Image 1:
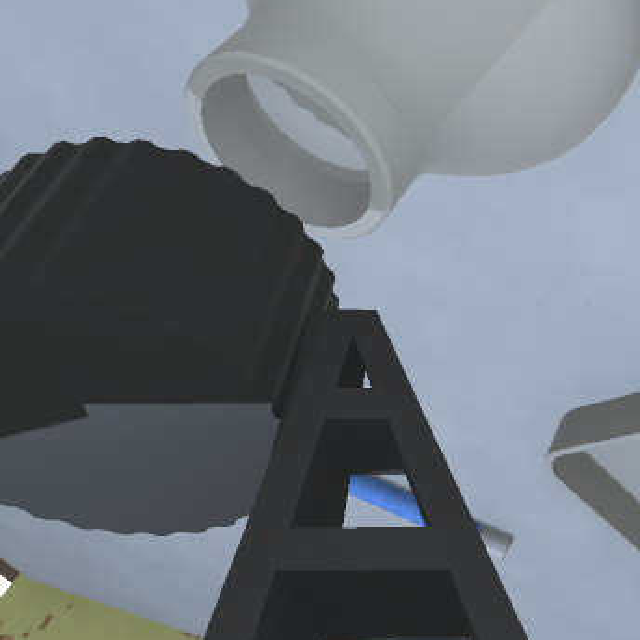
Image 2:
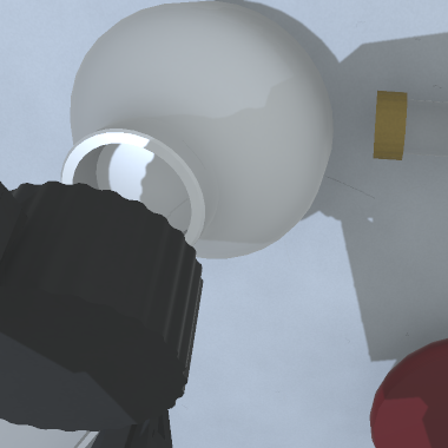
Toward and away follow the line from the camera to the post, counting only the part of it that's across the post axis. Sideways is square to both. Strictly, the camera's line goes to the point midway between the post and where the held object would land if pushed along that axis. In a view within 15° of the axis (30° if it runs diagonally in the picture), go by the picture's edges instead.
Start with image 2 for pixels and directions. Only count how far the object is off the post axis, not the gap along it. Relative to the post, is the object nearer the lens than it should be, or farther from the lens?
Nearer
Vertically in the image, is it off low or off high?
Low
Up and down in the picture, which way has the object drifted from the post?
Down
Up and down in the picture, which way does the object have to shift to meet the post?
Up
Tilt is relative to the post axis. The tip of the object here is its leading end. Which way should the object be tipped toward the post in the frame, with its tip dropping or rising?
dropping
